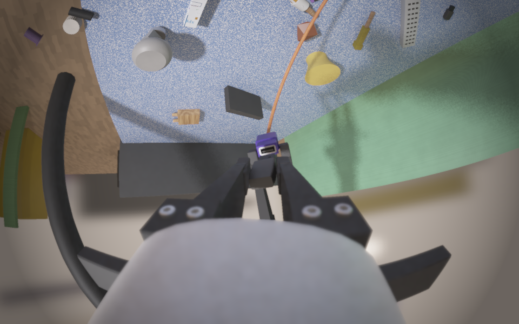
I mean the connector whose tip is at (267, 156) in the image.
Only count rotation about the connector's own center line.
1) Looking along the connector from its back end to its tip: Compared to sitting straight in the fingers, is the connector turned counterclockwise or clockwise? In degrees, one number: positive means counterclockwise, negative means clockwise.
13.0

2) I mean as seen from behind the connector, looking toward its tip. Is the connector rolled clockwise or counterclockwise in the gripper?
Counterclockwise

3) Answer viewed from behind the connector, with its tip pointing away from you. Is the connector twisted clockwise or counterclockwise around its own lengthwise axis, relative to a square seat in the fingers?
Counterclockwise
